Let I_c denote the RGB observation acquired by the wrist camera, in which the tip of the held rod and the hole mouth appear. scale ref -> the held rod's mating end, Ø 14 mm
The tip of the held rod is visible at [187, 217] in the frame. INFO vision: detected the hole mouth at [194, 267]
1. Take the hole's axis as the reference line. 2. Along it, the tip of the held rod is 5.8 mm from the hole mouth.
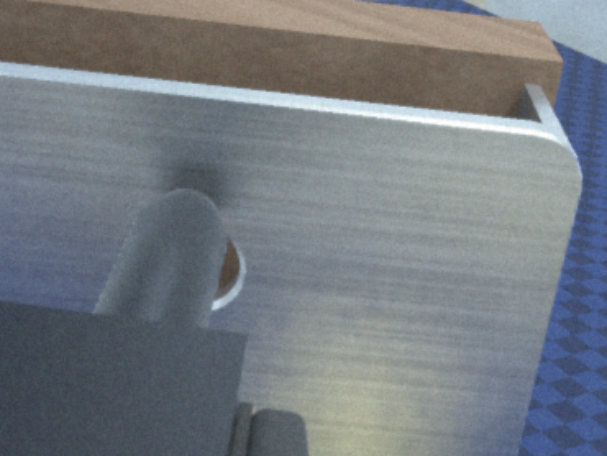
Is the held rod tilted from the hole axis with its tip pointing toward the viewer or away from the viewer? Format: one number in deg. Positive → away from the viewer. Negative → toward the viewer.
1
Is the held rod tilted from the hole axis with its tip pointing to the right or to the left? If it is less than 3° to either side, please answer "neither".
neither
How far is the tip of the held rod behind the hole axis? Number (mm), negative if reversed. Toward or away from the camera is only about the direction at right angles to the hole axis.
-11.1
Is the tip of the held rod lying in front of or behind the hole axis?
in front
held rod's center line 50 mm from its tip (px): [122, 404]
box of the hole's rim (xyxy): [148, 226, 239, 306]
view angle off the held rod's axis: 26°
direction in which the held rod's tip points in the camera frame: [0.01, -0.48, 0.88]
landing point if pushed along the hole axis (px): [192, 202]
